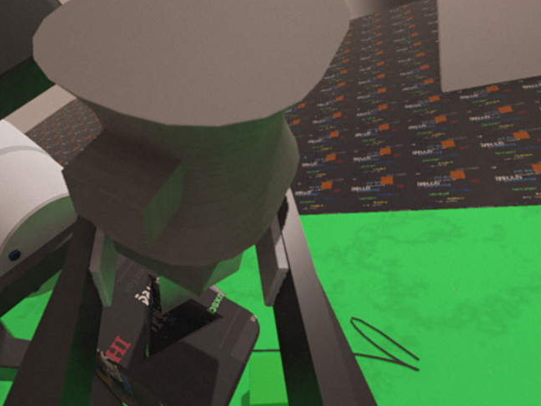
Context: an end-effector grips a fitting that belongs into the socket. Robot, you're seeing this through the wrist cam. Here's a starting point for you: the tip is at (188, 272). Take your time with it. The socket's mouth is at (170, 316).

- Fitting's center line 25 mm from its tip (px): (190, 227)
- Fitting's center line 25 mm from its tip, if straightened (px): (189, 224)
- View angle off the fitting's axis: 26 degrees
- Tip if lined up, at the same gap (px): (169, 289)
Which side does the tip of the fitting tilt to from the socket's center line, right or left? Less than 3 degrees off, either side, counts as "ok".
ok
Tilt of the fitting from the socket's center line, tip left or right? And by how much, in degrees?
0 degrees
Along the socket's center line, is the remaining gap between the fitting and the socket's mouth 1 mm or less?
No
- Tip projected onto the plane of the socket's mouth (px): (187, 300)
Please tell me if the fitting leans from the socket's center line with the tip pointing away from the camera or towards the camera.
Away
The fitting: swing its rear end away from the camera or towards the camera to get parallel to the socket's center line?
Away
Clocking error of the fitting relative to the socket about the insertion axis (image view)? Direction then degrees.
CCW 2 deg
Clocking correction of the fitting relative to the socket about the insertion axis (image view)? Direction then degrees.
CW 2 deg
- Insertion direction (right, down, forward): [0.00, 0.68, 0.74]
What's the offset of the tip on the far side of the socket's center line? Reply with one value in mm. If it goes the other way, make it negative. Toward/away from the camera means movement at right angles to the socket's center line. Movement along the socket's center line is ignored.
5.5
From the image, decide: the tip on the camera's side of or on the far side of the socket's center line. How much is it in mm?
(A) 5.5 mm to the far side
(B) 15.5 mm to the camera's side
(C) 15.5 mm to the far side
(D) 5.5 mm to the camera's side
A
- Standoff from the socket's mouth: 19.2 mm
